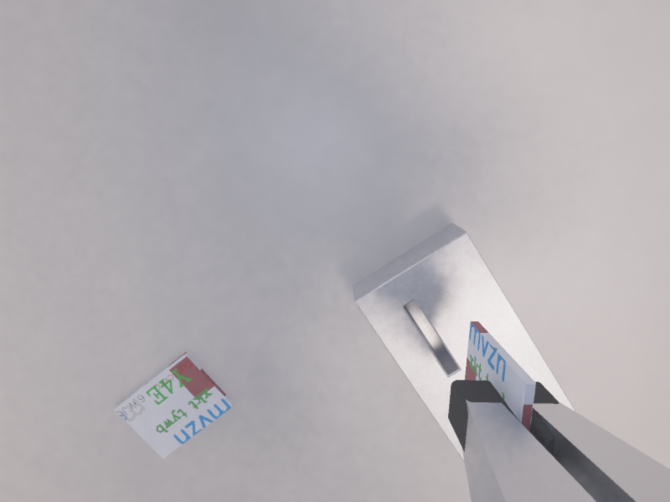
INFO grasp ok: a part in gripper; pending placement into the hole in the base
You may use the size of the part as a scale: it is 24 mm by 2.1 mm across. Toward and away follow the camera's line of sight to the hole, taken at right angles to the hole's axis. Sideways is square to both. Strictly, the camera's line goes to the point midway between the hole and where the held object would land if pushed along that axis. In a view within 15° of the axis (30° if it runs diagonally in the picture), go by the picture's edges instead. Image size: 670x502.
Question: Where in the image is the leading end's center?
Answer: (469, 366)
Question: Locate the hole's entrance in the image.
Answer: (431, 338)
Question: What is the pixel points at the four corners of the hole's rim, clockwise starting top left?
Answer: (403, 307), (414, 300), (459, 369), (448, 376)
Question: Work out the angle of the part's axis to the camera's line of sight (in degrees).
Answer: 31°
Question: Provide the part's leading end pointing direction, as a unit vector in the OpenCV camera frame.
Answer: [-0.02, -0.20, 0.98]
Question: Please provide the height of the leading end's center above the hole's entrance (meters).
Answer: 0.0185 m
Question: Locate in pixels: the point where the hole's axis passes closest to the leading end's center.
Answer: (447, 368)
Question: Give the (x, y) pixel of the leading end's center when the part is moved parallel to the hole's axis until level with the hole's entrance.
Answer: (451, 336)
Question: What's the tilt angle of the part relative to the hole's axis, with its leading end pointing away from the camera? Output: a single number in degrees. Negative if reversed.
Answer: 0
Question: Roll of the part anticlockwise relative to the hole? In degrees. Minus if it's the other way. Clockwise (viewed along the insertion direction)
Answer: -35
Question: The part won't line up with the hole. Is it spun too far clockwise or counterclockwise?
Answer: It's spun 35° too far clockwise.
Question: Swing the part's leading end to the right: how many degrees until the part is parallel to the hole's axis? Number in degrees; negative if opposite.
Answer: 2
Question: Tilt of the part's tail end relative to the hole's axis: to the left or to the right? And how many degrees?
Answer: right, 2°
